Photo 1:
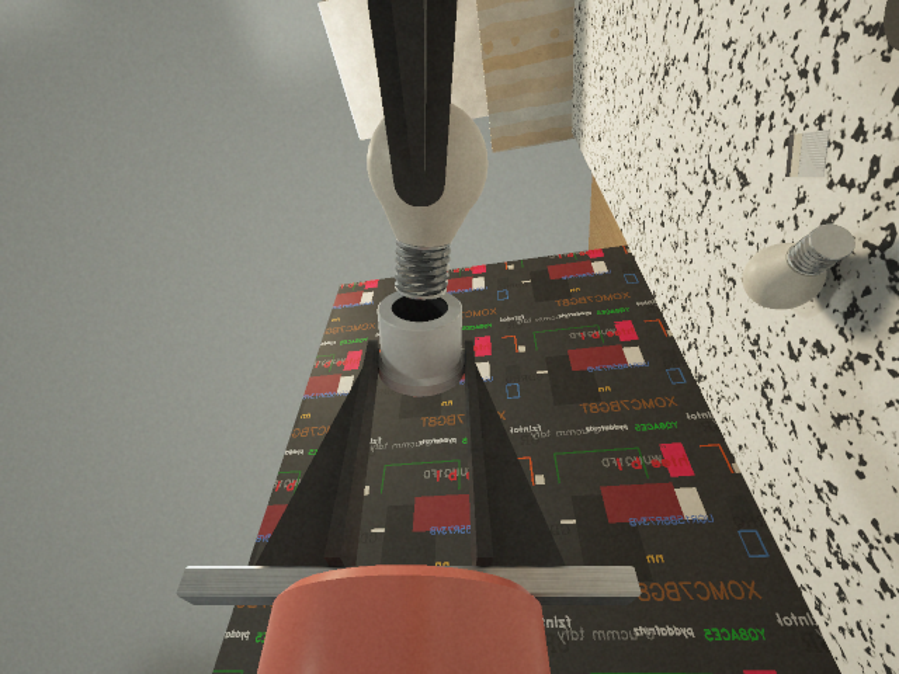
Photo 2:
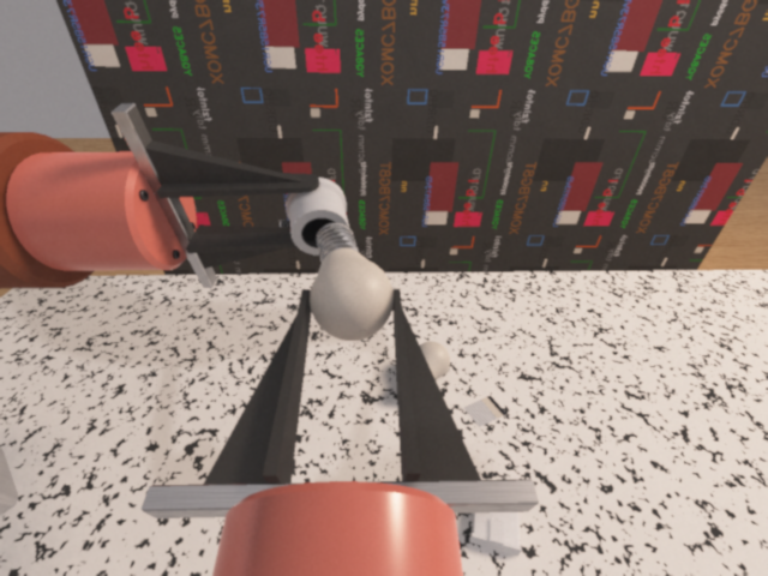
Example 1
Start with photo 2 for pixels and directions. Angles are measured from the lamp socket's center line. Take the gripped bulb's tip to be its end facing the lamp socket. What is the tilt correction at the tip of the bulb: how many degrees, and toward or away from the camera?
4° away from the camera

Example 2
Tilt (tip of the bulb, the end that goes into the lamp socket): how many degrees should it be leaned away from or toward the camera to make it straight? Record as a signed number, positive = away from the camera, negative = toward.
4°

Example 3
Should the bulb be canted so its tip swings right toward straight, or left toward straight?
Right

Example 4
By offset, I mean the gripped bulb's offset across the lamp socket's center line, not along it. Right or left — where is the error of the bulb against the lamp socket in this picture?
Right
